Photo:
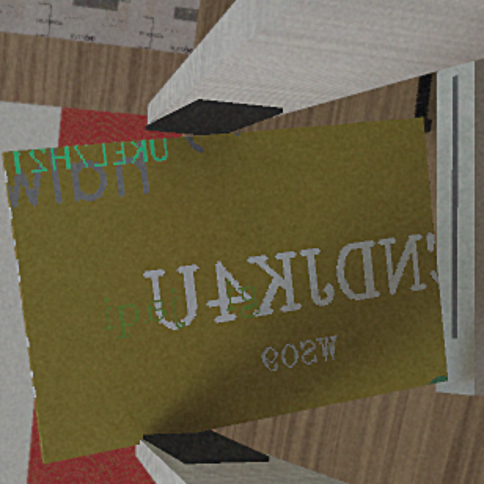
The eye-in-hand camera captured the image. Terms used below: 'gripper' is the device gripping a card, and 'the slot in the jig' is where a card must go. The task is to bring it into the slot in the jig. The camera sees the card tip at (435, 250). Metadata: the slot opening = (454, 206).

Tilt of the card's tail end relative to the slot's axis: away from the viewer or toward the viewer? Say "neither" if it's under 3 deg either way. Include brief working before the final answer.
If it were straight, the card would be seen about 55° from end-on
It's seen about 53° from end-on
Its tail end leans 55 - 53 = 2° toward the viewer, so its tip points away from the viewer
Answer: neither
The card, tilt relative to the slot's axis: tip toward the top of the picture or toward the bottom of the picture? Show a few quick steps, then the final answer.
Tip at (435, 250)
50 mm back along its center line: (213, 282)
If it were straight, that would be at (207, 238)
The difference has a component of 43.0 px toward the bottom of the picture
At about 5.37 px/mm, that's 43.0 / 5.37 = 8.0 mm
Its tail end leans asin(8.0 / 50) = 9° that way, so its tip points toward the top of the picture
Answer: up
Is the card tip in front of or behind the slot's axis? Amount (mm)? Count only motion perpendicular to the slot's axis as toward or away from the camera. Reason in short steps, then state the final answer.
Tip at (435, 250), slot at (454, 206)
Gap along the axis ≈ 5.6 mm
Pushed straight in, it lands at (458, 251)
Its miss has a component of 7.6 px toward the viewer
Scale that way ≈ 3.0 px/mm
Offset = 7.6 / 3.0 = 2.5 mm
Answer: 2.5 mm in front
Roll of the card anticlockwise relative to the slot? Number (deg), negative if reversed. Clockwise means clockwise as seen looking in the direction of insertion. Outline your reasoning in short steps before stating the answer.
Across its tip, its midline runs from (423, 124) to (446, 373)
Matched to the slot, that would run from (417, 125) to (452, 374)
So it's rolled about 4° clockwise
Answer: -4
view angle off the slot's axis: 54 deg
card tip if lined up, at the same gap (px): (431, 204)
